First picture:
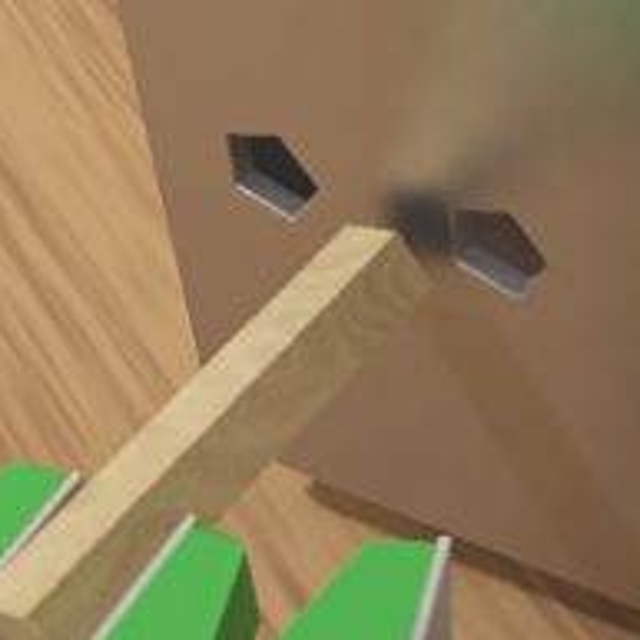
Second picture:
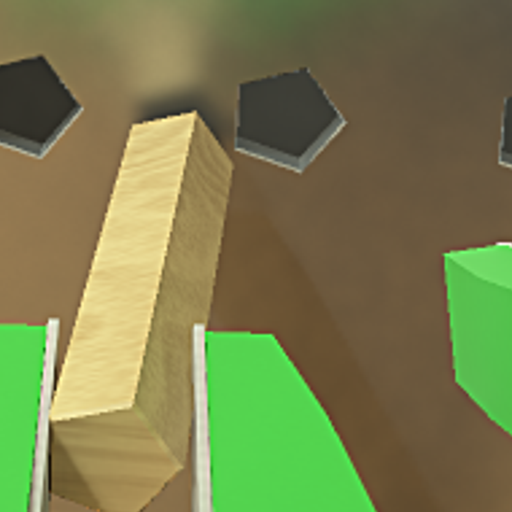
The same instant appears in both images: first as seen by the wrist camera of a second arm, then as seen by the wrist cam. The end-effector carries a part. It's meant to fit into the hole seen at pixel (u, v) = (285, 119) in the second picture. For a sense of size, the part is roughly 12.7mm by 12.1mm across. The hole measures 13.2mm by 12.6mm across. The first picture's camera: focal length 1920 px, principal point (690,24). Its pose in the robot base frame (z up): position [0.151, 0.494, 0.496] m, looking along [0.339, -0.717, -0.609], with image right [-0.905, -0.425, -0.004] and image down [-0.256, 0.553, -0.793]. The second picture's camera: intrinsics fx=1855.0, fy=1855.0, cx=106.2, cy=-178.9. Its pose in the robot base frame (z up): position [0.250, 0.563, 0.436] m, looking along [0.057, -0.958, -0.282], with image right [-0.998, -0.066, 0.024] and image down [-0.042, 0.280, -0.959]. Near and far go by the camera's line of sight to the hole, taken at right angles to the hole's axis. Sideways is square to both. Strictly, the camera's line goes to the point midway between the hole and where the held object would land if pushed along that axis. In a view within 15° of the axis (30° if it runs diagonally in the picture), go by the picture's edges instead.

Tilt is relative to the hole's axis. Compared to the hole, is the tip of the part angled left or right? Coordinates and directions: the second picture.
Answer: Right.
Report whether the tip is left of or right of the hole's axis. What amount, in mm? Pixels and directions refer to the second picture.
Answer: Left, 12.8 mm
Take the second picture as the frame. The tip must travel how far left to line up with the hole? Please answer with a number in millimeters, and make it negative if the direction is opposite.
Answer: -12.8
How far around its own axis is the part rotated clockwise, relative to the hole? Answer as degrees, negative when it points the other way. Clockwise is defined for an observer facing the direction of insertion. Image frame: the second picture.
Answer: 0.0
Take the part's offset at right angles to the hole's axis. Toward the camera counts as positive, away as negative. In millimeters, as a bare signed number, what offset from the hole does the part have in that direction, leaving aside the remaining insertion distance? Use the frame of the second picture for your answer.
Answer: -3.4
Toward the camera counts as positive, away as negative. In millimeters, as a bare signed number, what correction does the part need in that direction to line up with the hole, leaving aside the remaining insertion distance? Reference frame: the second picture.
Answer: 3.4
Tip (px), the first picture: (389,263)
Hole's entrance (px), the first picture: (497,251)
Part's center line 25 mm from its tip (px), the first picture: (252,407)
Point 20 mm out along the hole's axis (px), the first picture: (405,369)
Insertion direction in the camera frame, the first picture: [0.42, -0.55, 0.72]
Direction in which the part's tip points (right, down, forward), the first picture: [0.49, -0.54, 0.69]
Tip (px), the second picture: (177,157)
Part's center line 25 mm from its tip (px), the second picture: (152,265)
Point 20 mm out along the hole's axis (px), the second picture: (290,199)
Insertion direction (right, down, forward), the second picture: [0.07, -0.28, 0.96]
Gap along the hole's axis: 3.7 mm
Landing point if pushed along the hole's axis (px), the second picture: (178,144)
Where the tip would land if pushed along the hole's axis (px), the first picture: (406,243)
